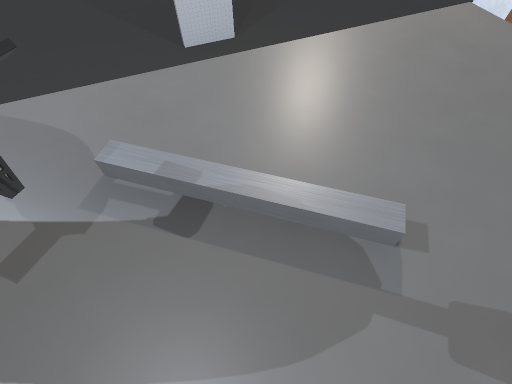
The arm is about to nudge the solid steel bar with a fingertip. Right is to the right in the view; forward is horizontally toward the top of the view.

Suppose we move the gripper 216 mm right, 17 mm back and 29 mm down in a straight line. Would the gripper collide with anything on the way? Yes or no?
No
